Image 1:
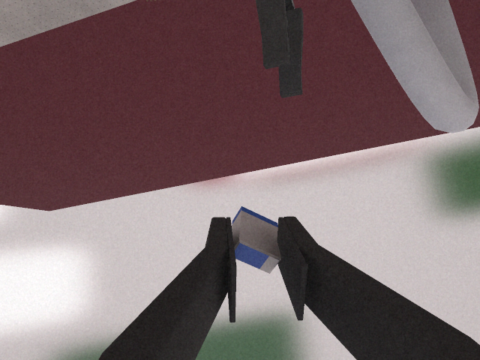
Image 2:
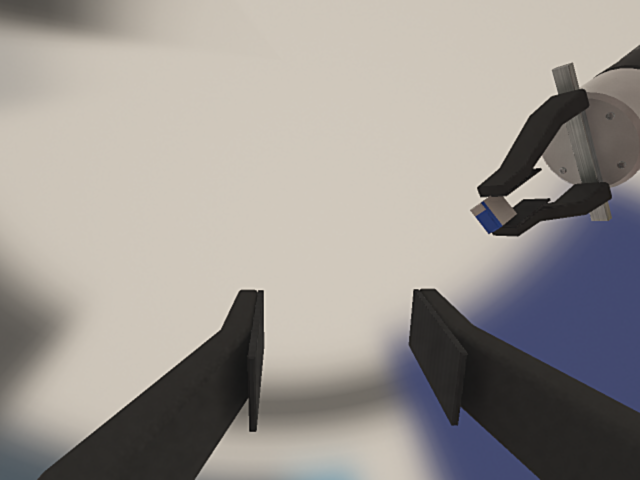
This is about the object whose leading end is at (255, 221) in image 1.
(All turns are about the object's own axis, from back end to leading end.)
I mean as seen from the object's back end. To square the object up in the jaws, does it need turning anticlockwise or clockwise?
anticlockwise

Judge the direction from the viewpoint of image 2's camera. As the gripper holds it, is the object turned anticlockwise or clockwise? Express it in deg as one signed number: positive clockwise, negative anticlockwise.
-25

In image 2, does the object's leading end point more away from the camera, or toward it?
toward

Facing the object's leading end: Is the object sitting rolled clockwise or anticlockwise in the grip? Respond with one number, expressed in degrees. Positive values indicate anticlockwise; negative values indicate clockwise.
25

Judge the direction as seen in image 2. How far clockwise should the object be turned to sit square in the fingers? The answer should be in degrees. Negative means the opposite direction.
25

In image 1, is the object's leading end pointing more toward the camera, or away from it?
away
